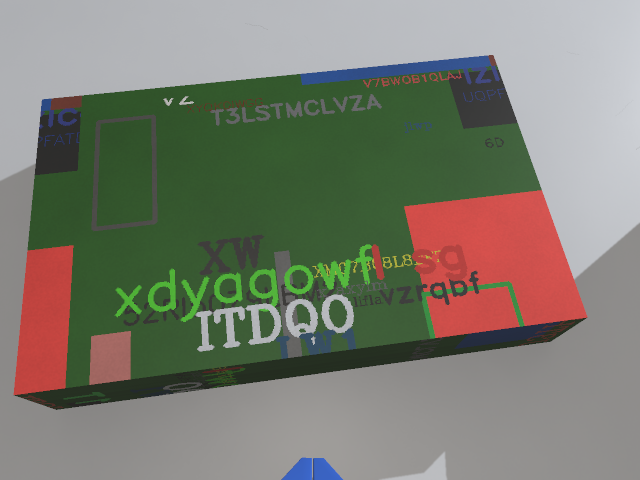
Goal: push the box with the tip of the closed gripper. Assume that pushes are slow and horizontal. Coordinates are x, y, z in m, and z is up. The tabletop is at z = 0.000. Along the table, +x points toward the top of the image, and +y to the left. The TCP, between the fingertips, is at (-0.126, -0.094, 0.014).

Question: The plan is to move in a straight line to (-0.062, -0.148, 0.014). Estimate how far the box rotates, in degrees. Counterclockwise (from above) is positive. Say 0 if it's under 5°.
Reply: 15
